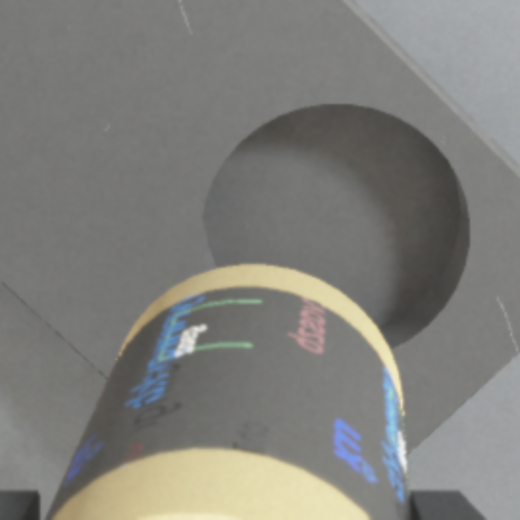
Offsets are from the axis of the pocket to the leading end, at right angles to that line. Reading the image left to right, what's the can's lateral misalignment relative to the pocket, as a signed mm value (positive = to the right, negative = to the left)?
-14.0 mm
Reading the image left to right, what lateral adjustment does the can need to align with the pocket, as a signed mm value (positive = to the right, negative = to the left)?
+14.0 mm
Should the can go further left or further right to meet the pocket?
right
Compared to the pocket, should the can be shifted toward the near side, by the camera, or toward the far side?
Toward the near side, 14.4 mm.
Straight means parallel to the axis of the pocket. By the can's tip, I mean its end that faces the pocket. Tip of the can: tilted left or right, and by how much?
Right by 4°
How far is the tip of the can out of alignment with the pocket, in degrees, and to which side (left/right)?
4 degrees, right
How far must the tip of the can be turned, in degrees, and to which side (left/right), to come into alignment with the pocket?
4 degrees, left
